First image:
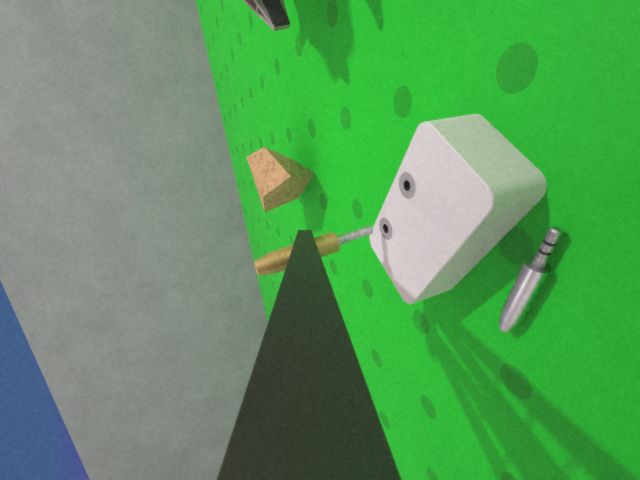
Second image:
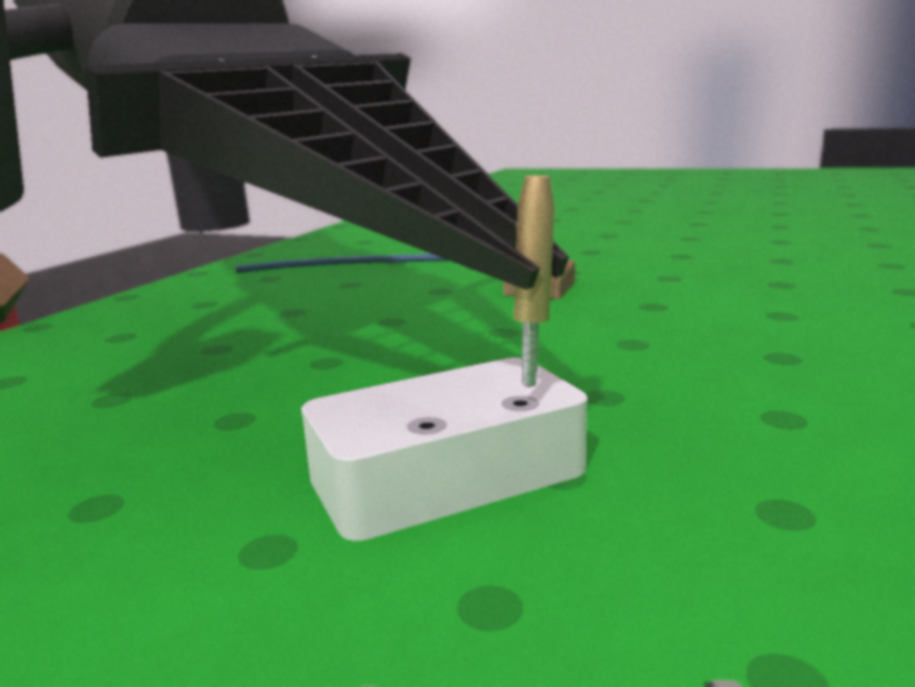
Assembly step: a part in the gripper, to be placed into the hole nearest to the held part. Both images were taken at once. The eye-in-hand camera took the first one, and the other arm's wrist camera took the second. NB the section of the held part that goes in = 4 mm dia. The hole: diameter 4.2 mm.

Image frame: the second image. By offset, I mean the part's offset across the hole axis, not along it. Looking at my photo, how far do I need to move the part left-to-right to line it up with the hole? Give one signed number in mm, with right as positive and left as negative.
-2.3 mm
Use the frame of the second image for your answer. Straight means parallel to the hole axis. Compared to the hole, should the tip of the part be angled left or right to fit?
Right.
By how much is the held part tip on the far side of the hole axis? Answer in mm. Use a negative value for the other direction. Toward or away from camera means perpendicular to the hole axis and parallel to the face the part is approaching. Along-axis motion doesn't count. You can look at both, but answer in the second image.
-1.5
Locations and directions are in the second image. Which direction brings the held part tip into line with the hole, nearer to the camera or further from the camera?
further
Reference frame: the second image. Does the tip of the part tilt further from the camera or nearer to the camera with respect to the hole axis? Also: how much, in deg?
3° nearer
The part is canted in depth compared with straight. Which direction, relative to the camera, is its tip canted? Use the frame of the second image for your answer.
Toward the camera
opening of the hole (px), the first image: (385, 228)
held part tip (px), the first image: (371, 229)
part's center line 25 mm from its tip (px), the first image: (320, 246)
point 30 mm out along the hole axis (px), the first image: (324, 245)
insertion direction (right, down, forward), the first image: [0.91, -0.24, 0.34]
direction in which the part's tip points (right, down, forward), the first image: [0.91, -0.30, 0.29]
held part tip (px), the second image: (528, 385)
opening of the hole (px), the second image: (520, 403)
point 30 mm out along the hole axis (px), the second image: (519, 294)
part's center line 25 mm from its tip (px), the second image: (532, 291)
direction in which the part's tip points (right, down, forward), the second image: [-0.01, 0.96, 0.28]
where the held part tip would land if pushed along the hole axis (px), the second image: (529, 405)
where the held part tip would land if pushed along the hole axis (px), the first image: (382, 226)
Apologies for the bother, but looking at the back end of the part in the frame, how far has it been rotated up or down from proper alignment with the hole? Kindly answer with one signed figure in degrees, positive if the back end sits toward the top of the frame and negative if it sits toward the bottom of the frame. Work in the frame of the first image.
-3°
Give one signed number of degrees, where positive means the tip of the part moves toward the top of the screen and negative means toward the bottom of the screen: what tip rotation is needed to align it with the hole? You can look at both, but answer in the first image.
-3
